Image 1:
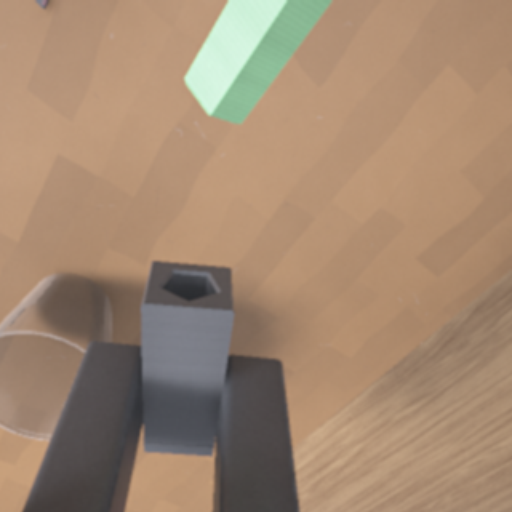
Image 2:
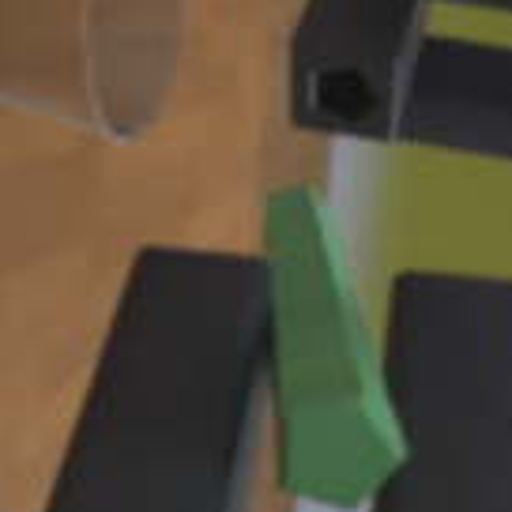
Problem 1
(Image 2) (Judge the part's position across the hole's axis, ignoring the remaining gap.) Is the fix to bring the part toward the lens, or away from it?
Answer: Away from the lens, 1.4 mm.
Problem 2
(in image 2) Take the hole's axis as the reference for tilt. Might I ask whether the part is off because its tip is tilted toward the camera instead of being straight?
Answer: No
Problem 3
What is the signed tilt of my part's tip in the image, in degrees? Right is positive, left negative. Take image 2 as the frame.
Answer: -7.1°
